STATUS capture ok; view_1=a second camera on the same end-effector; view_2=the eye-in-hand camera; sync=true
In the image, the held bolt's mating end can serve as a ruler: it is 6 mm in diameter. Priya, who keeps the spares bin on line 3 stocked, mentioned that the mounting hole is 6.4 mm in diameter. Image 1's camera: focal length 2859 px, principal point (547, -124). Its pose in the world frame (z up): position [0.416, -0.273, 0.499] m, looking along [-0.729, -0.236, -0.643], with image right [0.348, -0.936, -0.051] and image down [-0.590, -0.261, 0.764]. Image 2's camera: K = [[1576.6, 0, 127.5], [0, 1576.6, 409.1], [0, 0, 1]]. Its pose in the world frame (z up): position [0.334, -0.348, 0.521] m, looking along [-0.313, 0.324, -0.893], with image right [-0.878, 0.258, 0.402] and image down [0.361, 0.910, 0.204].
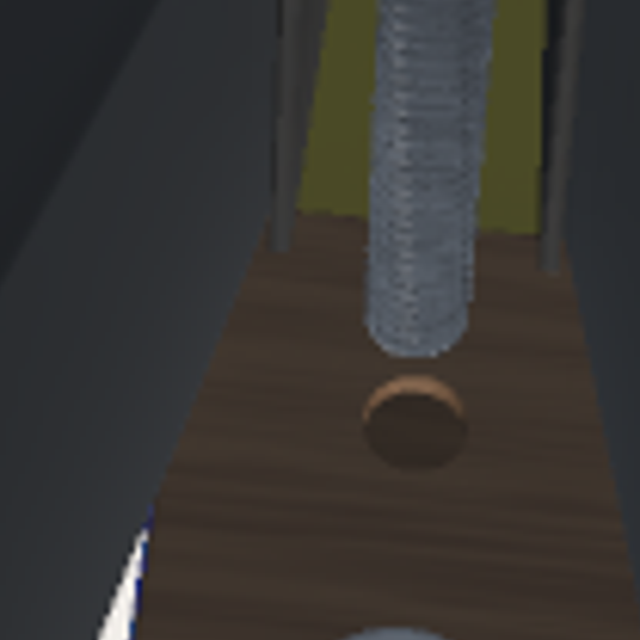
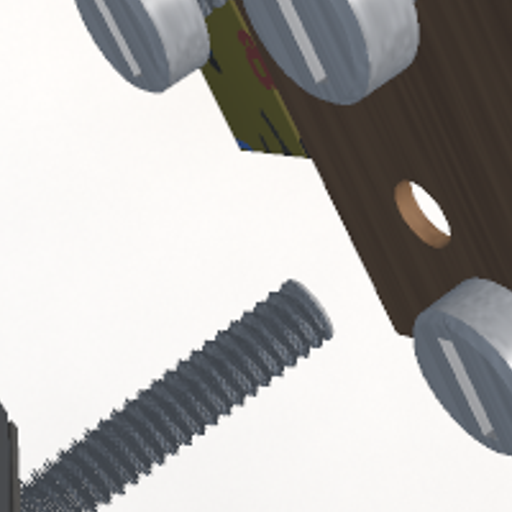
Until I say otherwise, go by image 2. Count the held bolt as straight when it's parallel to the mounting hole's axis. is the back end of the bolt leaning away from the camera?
yes
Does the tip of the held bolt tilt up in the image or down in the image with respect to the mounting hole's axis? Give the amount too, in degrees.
Up, 0.6 degrees
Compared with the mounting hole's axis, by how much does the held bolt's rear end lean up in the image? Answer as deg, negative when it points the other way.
-0.6
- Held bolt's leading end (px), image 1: (416, 318)
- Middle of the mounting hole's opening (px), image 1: (416, 423)
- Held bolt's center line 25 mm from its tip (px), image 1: (434, 33)
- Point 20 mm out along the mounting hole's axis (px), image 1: (443, 246)
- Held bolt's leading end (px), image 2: (311, 307)
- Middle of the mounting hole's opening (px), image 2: (422, 214)
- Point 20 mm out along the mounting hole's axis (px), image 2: (229, 354)
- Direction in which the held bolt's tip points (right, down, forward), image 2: [0.79, -0.59, 0.14]
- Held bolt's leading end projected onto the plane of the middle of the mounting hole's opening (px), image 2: (426, 224)
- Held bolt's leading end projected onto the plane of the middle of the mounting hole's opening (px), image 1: (401, 422)
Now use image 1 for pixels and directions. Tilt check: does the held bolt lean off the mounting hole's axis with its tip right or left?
Right
